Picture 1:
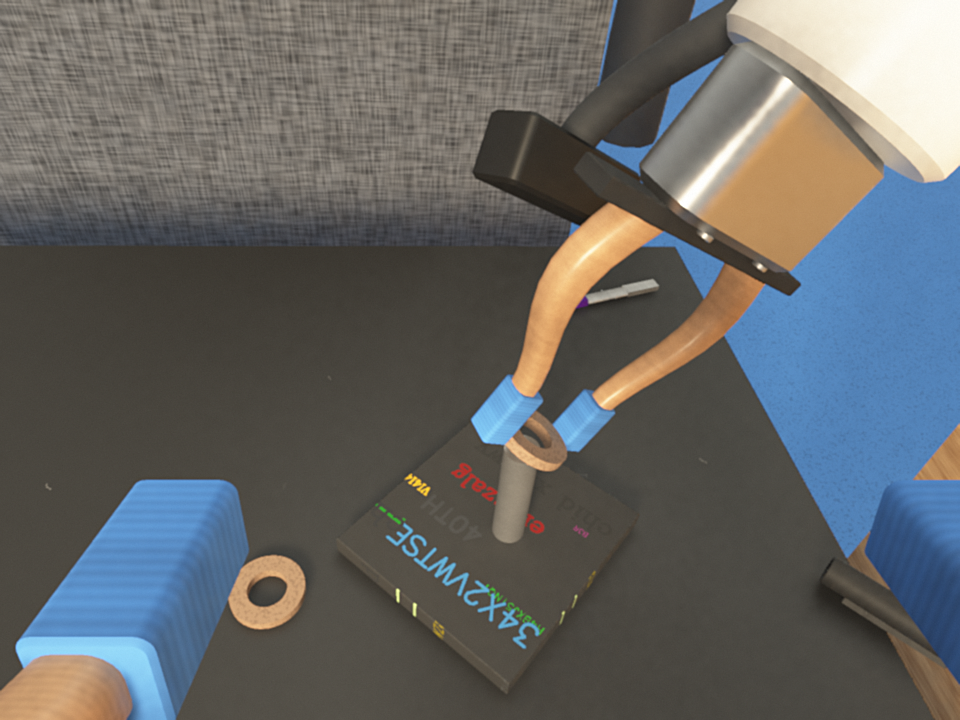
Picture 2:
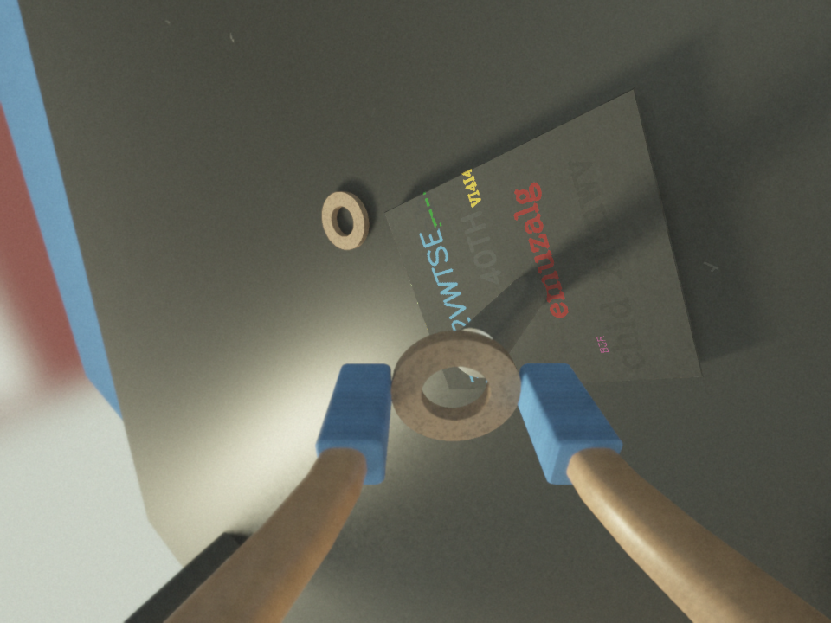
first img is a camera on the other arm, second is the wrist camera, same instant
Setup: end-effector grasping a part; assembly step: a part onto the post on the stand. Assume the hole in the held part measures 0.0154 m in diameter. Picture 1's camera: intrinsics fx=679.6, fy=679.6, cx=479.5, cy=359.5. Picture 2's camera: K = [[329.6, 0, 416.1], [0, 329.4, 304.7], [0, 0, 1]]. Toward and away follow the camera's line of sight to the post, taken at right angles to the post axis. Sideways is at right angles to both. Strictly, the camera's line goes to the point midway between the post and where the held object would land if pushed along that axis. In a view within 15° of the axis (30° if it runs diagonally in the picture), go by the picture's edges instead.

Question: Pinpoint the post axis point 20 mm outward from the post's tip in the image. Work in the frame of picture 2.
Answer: [436, 396]
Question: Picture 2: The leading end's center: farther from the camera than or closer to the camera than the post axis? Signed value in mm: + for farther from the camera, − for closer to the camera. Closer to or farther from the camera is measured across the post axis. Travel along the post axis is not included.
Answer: 3.5
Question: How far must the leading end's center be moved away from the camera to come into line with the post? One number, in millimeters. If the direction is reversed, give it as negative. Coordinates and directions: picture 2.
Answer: -3.5
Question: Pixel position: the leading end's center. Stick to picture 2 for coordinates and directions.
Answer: [453, 382]
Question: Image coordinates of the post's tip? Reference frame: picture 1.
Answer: [522, 448]
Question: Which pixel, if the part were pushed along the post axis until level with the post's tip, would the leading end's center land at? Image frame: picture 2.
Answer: [469, 364]
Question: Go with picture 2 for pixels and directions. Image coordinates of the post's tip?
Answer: [474, 353]
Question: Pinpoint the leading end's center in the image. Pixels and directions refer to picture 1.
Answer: [527, 439]
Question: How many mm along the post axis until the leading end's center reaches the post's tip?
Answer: 9.4 mm
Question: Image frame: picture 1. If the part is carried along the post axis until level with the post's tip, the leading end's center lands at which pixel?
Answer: [524, 456]
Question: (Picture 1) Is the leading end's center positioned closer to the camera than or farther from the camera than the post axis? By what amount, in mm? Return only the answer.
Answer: closer, 3.3 mm
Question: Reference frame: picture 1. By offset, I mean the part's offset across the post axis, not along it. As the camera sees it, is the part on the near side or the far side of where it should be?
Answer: the near side
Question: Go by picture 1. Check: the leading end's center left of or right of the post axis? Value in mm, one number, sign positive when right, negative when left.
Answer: 1.3
